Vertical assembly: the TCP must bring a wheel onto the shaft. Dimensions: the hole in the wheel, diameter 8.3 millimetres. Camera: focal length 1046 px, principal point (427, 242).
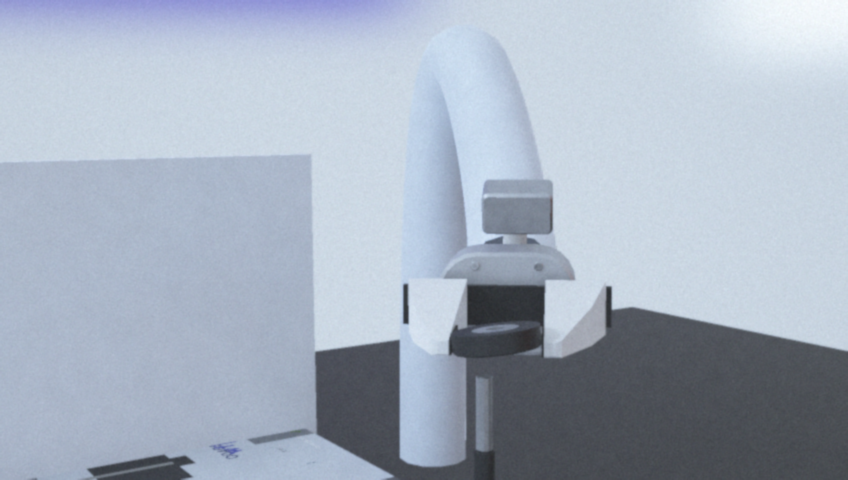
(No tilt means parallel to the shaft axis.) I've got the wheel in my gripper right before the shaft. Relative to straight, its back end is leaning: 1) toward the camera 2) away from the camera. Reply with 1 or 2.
2

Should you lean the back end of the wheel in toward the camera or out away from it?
toward

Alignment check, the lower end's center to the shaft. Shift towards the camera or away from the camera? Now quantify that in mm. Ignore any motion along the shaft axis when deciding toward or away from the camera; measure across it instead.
towards, 10.9 mm

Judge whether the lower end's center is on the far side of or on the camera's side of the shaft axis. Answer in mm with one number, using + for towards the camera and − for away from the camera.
-10.9

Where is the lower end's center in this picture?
(497, 349)

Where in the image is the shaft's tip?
(484, 375)

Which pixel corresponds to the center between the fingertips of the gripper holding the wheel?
(496, 348)

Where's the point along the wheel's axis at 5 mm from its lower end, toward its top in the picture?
(496, 338)

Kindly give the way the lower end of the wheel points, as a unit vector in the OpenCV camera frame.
[0.12, 0.99, 0.04]

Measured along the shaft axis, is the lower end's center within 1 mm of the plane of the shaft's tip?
no

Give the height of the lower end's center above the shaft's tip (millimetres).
9.0 mm

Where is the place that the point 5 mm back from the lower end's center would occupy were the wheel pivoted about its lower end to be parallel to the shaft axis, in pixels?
(497, 338)

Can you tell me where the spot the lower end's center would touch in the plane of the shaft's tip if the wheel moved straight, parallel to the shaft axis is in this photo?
(497, 369)

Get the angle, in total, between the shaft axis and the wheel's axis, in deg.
8°
